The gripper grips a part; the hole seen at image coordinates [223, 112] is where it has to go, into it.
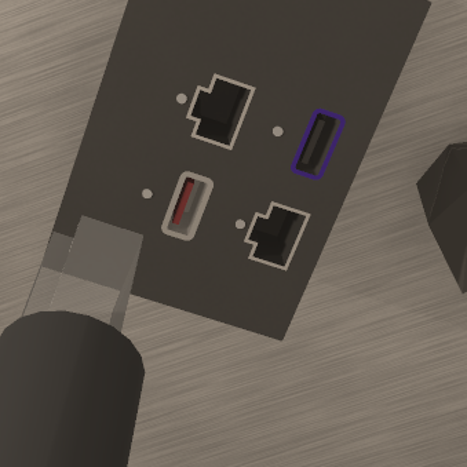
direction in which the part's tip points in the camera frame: [0.09, -0.54, 0.84]

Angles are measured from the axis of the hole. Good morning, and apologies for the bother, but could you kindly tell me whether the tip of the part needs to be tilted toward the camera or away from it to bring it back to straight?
Away

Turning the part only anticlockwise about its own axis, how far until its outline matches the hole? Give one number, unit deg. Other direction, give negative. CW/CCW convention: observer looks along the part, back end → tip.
0.3

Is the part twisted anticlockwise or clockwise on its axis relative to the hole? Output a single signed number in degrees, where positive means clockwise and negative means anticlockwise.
0.3
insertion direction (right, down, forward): [-0.01, -0.31, 0.95]
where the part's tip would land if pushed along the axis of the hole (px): (140, 85)

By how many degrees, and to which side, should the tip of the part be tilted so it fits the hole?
5.2° to the left

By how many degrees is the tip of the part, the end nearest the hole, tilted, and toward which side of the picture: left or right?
5.2° to the right
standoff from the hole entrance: 76.3 mm
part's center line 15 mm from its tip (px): (65, 374)

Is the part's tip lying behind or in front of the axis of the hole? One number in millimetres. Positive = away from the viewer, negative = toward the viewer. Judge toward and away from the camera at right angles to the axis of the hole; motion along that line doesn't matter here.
-4.8

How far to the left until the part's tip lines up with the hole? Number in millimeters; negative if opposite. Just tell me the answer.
-16.3

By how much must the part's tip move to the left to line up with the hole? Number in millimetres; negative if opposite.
-16.3
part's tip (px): (98, 263)
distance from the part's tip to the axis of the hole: 17.0 mm
